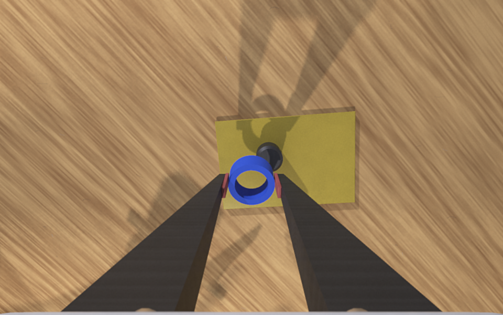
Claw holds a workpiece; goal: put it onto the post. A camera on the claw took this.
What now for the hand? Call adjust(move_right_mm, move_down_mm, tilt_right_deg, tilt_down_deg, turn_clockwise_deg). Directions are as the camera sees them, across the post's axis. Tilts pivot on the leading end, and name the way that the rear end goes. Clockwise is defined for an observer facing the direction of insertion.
adjust(12.7, -8.9, -2, -13, 0)
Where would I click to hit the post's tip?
(269, 159)
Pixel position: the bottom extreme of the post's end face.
(269, 170)
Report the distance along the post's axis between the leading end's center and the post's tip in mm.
Can't tell exactly when looking along the axis: probably 0 to 19 mm. A side view would help.
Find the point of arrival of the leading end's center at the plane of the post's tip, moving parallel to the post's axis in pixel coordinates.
(252, 171)
